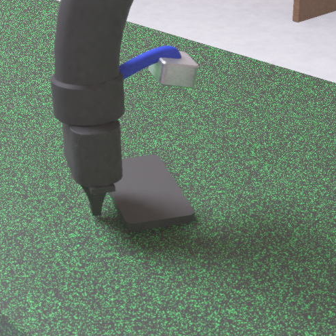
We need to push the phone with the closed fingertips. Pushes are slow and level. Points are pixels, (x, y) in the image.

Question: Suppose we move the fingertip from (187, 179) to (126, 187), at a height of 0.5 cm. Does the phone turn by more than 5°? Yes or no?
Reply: Yes
